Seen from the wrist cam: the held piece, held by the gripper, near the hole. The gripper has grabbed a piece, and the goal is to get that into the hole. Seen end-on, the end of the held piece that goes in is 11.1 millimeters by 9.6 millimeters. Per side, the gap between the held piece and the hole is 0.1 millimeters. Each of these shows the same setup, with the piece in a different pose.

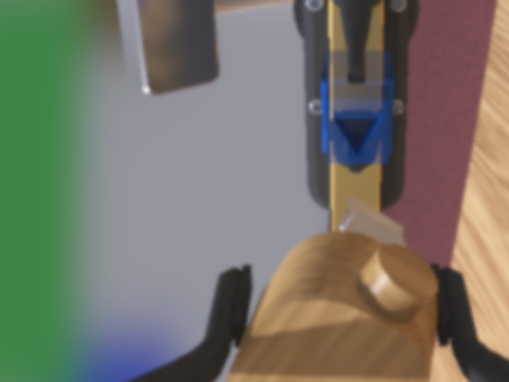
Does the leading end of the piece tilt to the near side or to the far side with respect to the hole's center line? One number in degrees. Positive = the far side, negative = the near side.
-2
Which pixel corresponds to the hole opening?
(357, 131)

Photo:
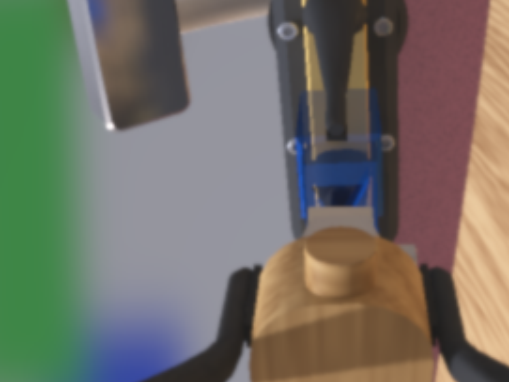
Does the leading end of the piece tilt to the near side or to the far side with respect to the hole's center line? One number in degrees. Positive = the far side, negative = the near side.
0
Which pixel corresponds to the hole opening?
(340, 200)

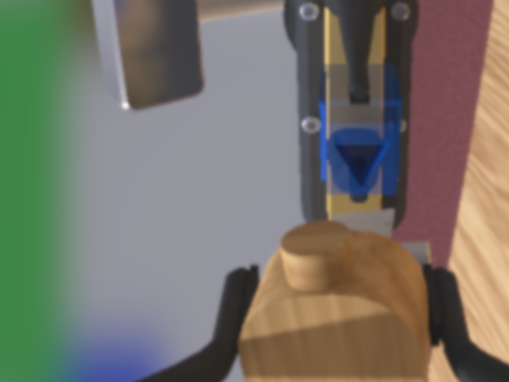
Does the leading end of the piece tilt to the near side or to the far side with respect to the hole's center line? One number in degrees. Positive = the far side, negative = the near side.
1
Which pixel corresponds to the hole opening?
(361, 159)

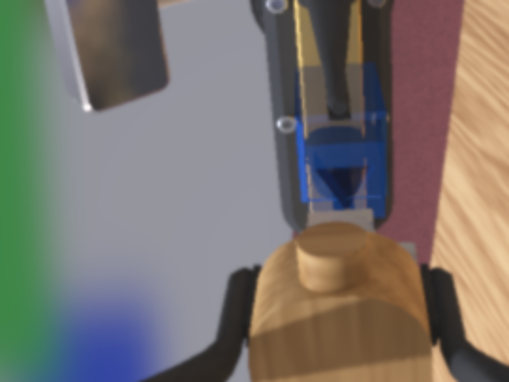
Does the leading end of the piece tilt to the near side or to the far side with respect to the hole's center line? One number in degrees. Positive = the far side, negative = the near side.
4
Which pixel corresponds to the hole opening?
(345, 182)

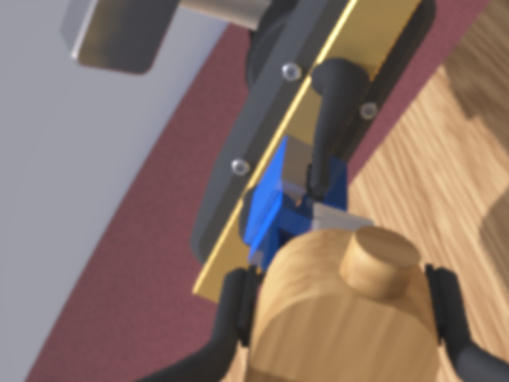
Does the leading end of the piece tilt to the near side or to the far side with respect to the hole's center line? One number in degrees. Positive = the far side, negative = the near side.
0
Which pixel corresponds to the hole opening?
(293, 248)

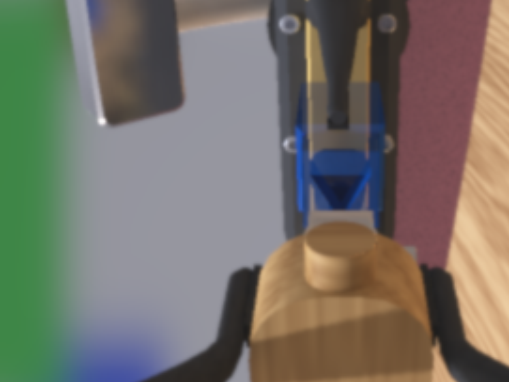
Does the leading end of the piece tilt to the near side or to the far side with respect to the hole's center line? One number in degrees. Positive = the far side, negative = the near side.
0
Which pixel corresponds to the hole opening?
(340, 190)

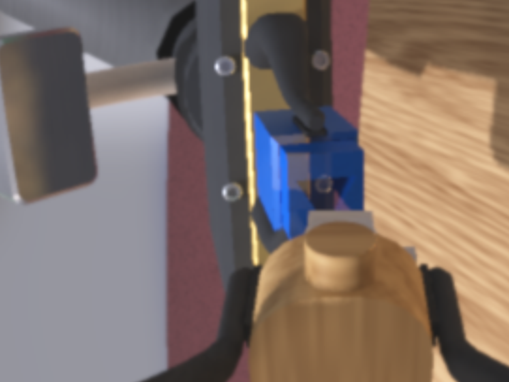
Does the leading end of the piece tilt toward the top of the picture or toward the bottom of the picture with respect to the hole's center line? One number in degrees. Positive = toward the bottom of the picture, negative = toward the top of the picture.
-10
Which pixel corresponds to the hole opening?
(326, 195)
